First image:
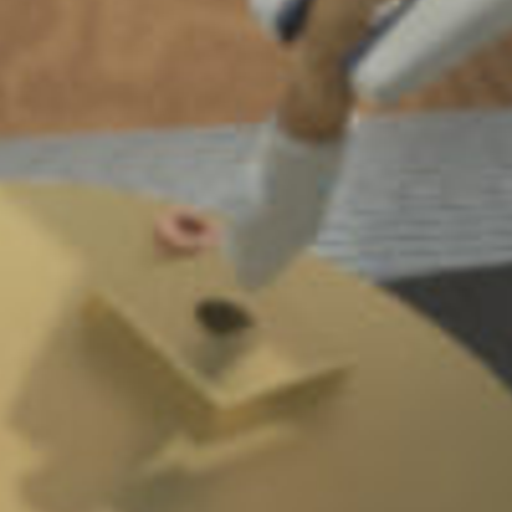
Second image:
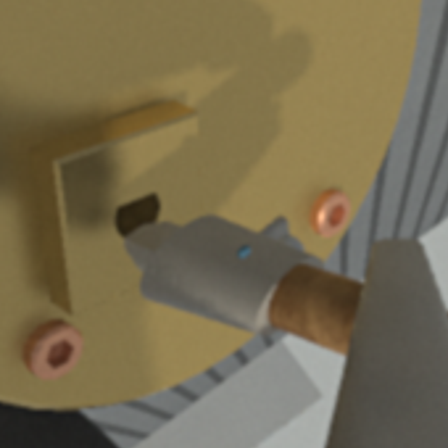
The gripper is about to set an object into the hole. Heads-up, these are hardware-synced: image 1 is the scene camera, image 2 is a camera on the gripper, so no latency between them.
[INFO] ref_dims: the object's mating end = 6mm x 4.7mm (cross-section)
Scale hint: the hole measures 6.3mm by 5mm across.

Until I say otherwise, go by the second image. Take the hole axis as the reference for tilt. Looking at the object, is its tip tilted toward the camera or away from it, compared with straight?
toward

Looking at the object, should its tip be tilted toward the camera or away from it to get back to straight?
away

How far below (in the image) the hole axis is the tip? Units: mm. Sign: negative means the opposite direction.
3

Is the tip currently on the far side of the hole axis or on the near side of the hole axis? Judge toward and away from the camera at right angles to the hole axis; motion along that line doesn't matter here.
Near side

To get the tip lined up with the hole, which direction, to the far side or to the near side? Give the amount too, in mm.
Far side, 2 mm

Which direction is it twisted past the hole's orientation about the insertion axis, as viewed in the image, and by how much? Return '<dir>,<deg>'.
counterclockwise,7

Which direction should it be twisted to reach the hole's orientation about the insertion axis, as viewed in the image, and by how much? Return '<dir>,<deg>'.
clockwise,7
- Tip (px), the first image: (253,282)
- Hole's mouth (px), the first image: (225,319)
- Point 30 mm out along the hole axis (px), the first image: (333,60)
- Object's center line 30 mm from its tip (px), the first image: (341,39)
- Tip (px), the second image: (135,239)
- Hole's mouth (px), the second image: (138,213)
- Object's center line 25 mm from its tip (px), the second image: (329,309)
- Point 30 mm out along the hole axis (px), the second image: (340,325)
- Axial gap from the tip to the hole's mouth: 3 mm
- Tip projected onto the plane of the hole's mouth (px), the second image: (116,227)
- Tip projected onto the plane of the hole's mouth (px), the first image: (242,309)

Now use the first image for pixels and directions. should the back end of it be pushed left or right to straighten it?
right

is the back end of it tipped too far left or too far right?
left
